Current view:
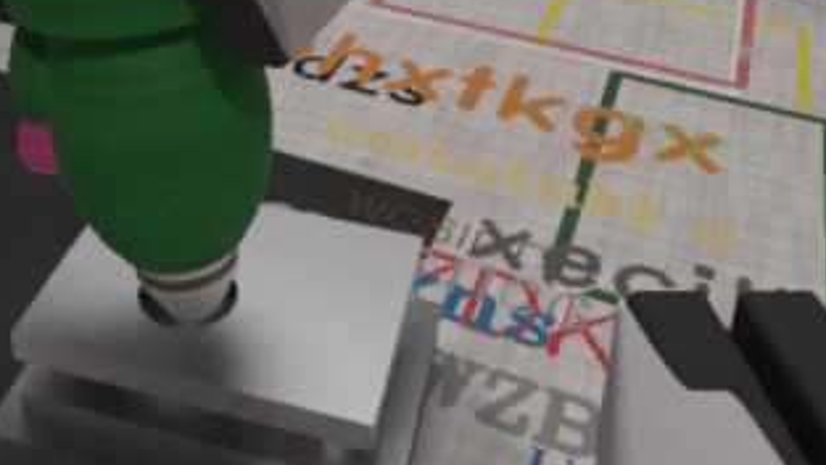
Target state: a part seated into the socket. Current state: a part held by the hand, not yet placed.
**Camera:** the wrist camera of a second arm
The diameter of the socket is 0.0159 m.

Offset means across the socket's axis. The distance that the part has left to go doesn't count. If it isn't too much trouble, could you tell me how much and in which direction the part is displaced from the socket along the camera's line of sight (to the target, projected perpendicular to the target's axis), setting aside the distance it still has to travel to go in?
8.8 mm toward the camera
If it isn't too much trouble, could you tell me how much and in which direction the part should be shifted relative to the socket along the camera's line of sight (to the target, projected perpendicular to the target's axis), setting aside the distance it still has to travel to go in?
8.8 mm away from the camera
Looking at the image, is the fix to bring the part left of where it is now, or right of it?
The fix is to bring it left.
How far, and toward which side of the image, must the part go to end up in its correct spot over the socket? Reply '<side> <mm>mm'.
left 1.0mm
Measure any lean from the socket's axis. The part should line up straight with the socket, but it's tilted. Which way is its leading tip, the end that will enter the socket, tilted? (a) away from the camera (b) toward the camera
b
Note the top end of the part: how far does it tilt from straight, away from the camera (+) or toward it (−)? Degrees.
4.2°
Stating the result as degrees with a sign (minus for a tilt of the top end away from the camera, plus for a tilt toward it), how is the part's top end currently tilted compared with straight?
-4.2°
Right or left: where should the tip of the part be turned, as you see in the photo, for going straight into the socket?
left
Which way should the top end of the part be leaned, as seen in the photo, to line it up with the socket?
Right
